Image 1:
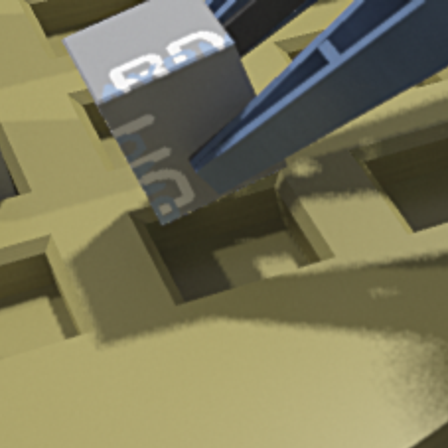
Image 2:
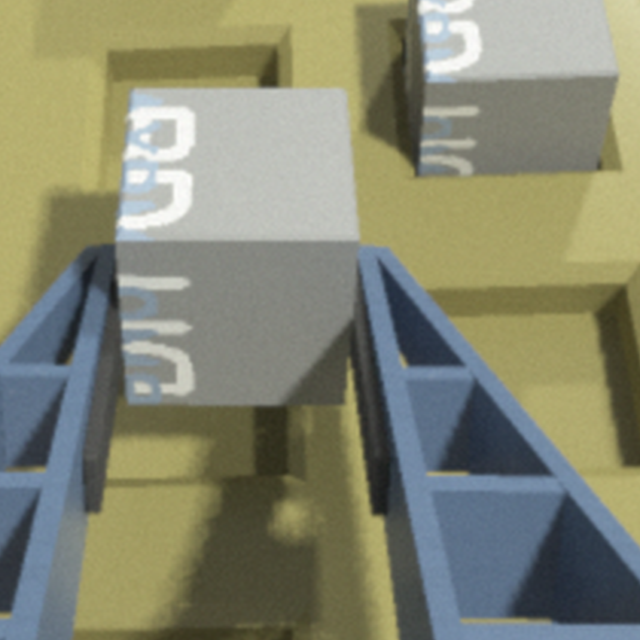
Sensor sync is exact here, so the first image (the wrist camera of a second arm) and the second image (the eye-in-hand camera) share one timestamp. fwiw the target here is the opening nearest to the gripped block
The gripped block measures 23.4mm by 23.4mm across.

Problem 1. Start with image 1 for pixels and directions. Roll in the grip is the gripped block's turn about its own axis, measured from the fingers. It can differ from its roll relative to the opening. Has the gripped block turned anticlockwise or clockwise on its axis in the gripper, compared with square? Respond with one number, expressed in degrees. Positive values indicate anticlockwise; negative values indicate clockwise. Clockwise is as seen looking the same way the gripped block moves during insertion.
0
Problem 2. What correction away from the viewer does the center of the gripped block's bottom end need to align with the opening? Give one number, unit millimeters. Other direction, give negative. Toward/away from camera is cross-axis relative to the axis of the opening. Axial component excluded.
-6.9
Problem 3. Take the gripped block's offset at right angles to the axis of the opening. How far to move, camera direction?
6.9 mm toward the camera.
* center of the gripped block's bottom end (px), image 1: [206, 164]
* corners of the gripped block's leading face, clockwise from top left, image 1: [129, 160], [244, 107], [285, 167], [165, 224]
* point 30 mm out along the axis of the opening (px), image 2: [157, 233]
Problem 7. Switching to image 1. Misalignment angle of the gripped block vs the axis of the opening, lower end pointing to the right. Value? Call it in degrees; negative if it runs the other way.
+12
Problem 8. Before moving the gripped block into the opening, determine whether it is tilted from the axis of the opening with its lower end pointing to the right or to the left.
right
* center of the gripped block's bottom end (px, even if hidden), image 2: [236, 326]
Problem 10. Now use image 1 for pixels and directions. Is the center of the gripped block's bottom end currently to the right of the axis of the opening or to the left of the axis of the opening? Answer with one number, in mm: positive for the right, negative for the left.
-1.5
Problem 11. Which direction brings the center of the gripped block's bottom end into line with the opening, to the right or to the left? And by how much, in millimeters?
right, 1.5 mm
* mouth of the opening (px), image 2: [183, 374]
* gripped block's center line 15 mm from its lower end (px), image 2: [237, 232]
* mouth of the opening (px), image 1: [230, 234]
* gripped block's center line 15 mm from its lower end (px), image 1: [171, 93]
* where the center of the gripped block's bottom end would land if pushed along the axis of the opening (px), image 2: [241, 372]
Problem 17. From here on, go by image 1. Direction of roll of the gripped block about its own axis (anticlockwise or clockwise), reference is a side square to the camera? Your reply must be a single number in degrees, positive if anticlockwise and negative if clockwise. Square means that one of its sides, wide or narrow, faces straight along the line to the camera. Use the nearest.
+3
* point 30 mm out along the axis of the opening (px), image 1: [198, 88]
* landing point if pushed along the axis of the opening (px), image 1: [216, 212]
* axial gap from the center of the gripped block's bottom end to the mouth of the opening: 10.6 mm
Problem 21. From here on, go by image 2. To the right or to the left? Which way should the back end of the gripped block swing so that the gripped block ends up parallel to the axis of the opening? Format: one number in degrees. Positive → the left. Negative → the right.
+5
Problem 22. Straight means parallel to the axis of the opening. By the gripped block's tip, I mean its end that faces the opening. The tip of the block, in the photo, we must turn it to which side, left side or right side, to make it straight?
right
